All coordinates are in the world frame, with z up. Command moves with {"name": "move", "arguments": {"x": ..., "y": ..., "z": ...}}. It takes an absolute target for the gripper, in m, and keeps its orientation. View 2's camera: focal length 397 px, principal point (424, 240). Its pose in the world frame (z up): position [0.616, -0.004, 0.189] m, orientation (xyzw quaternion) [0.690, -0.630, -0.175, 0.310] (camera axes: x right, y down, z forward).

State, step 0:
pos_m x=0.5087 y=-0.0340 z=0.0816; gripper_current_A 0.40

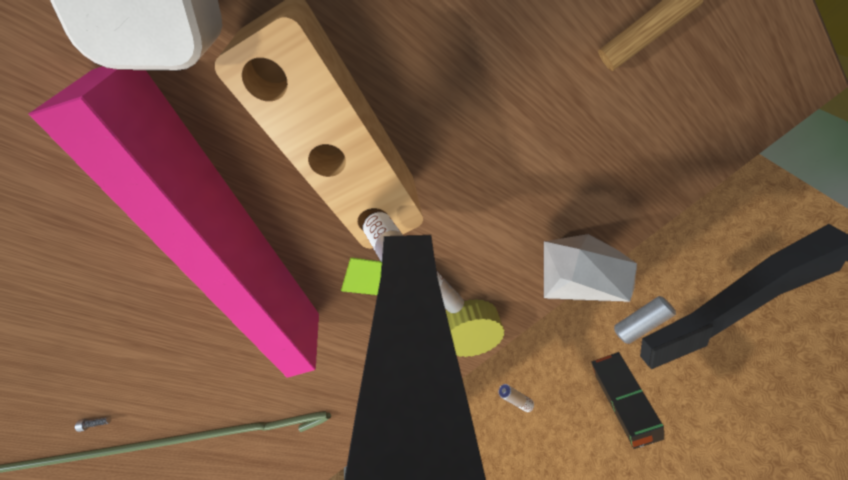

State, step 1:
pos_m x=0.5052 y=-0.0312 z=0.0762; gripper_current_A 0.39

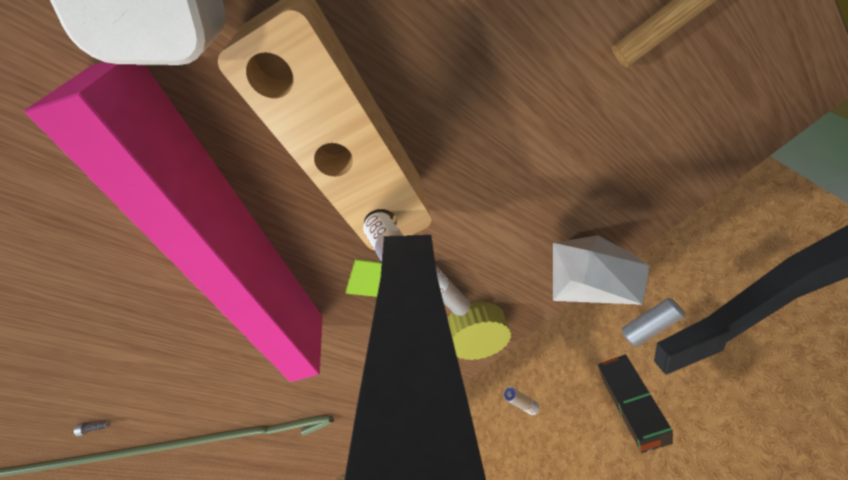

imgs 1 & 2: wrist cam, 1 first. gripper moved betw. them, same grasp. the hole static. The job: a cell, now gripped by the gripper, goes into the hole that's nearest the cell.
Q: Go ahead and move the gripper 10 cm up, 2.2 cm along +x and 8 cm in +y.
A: {"name": "move", "arguments": {"x": 0.5272, "y": 0.0488, "z": 0.1762}}

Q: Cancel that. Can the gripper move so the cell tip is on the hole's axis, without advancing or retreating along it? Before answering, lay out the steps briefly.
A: Now at x=0.5052 y=-0.0312 z=0.0762
Move by x=0.0004 y=-0.0014 z=0.0000
x: 0.5052 + 0.0004 = 0.5056
y: -0.0312 - 0.0014 = -0.0326
z: 0.0762 + 0.0000 = 0.0762
Final answer: {"name": "move", "arguments": {"x": 0.5056, "y": -0.0326, "z": 0.0762}}
